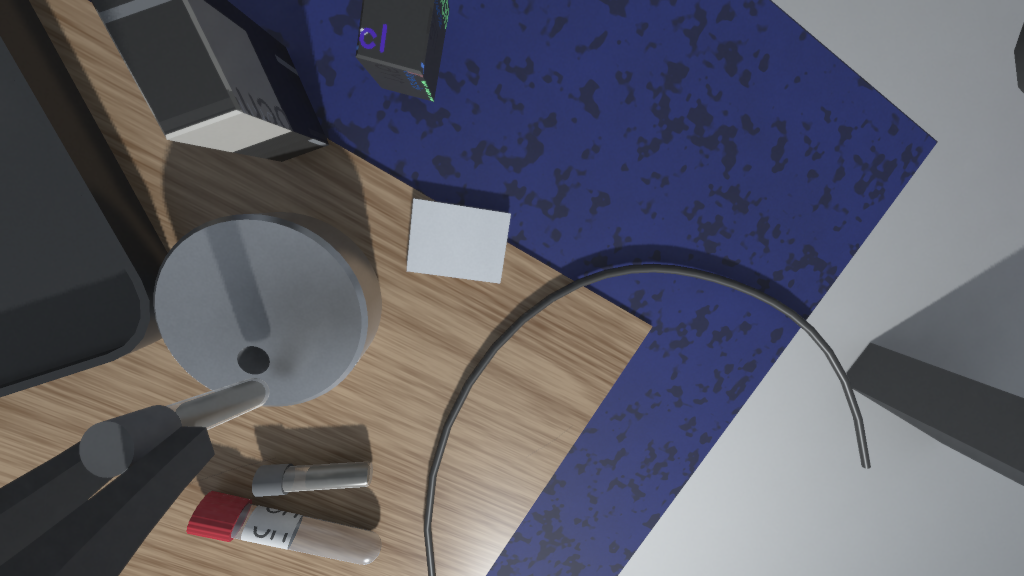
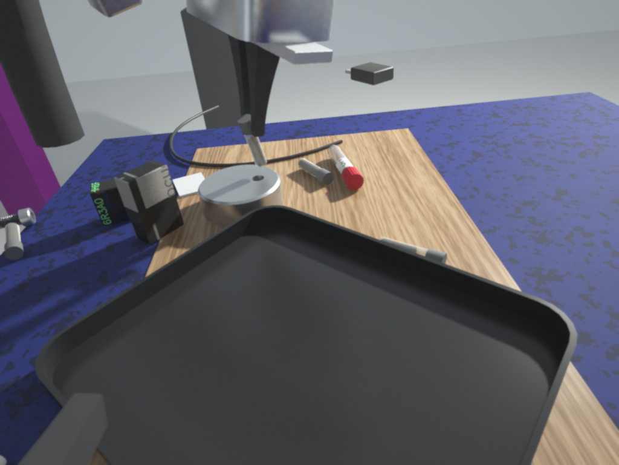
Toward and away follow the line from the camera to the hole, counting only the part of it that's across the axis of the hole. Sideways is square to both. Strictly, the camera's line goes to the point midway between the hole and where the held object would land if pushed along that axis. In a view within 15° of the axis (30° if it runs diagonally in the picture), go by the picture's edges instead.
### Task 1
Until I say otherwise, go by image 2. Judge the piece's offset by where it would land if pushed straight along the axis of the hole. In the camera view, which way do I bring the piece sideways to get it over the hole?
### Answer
To the left
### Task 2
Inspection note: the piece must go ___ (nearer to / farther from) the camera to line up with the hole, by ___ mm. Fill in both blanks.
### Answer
Nearer to, 6 mm
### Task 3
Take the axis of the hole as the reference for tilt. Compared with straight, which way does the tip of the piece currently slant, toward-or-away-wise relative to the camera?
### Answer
Away from the camera
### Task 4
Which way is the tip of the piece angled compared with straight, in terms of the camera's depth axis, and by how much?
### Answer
Away from the camera, 12°
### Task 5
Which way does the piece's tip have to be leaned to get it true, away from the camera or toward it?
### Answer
Toward
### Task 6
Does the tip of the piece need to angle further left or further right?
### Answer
Further left
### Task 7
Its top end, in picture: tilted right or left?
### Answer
left
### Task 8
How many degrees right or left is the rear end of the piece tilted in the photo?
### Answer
10° left.
